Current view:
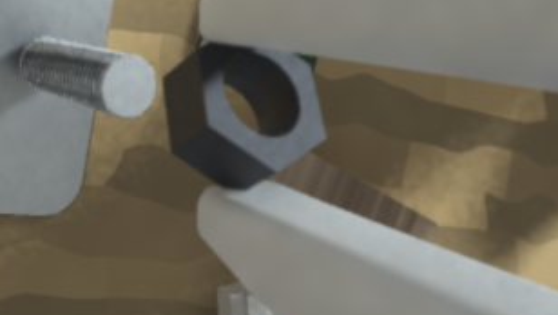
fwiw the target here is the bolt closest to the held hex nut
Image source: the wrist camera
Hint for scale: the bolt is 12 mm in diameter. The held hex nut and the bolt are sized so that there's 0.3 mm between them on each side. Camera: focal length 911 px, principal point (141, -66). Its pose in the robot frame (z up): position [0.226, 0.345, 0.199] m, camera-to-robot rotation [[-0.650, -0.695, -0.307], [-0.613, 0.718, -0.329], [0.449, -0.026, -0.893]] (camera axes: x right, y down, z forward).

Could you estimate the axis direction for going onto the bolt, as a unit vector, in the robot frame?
[0.00, 0.00, -1.00]
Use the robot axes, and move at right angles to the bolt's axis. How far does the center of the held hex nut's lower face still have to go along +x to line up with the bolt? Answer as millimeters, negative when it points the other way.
-2.4
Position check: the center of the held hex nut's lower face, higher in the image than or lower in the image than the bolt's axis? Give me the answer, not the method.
lower
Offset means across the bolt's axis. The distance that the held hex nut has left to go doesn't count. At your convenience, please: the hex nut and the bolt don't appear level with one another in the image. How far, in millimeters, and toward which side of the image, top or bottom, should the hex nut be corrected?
Toward the top, 1.2 mm
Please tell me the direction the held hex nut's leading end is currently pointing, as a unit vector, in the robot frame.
[-0.28, 0.44, -0.85]
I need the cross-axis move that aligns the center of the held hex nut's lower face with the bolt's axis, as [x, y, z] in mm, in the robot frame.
[-2.4, -2.5, 0.0]
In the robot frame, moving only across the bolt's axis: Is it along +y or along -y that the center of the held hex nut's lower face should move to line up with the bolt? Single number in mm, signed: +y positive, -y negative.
-2.5
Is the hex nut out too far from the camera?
No
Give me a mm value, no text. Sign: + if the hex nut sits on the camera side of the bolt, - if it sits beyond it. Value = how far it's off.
3.2
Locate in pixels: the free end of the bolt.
(129, 87)
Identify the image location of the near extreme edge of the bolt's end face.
(102, 79)
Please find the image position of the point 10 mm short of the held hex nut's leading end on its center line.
(261, 94)
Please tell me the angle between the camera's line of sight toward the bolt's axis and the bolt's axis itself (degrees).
27 degrees
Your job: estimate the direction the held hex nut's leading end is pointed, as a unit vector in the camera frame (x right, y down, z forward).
[-0.47, 0.53, 0.71]
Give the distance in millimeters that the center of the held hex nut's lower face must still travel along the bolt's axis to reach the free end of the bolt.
37.7 mm
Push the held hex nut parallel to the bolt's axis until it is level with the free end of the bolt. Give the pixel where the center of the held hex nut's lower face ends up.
(112, 89)
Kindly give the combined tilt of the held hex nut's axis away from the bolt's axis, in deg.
31 degrees
